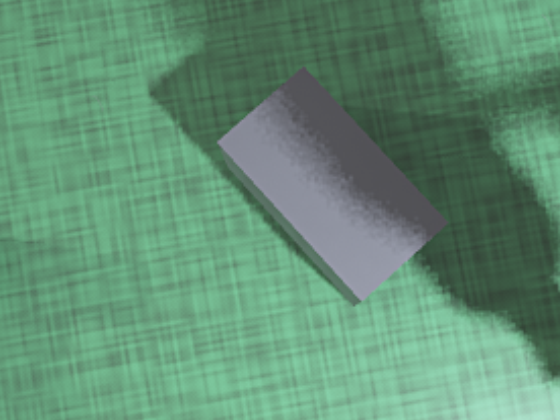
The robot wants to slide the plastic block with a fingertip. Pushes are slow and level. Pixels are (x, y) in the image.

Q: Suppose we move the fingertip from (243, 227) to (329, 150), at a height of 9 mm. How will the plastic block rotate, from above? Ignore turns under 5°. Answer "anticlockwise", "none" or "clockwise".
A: clockwise
